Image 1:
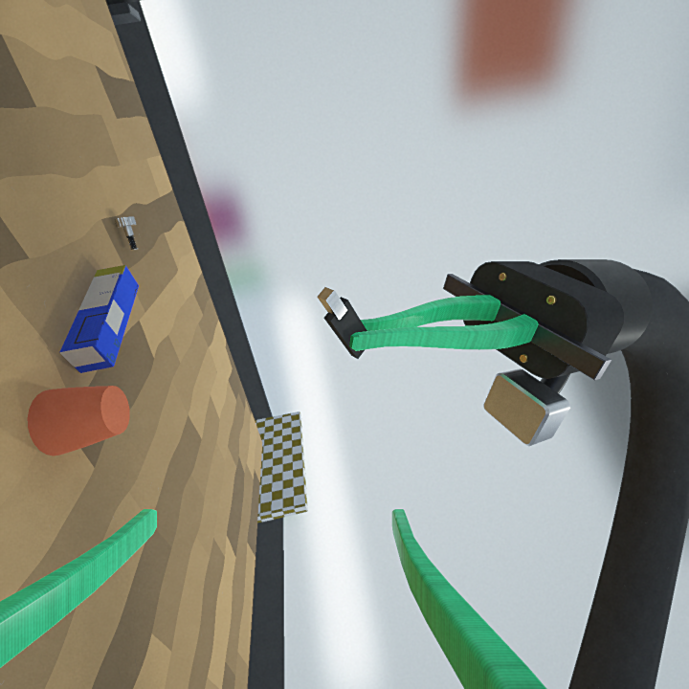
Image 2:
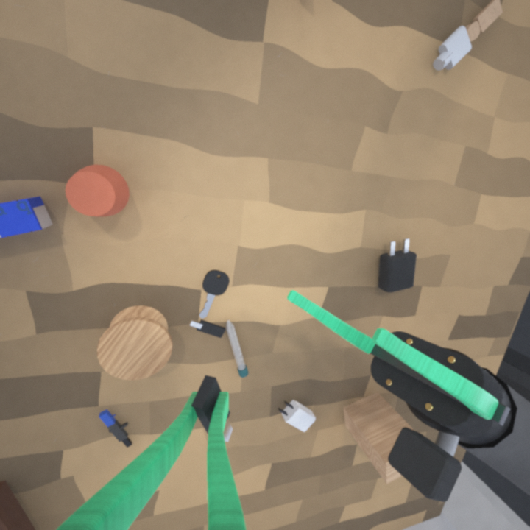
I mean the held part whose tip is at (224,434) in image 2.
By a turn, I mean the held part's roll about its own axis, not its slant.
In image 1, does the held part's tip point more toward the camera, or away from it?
toward
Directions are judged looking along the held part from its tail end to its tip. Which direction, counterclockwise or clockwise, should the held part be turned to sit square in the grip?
counterclockwise
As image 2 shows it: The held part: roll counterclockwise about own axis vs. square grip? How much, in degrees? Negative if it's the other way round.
-16.5
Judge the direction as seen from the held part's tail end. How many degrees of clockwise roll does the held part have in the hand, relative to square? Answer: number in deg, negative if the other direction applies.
16.5
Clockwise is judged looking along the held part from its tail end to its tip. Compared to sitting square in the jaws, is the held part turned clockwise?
yes
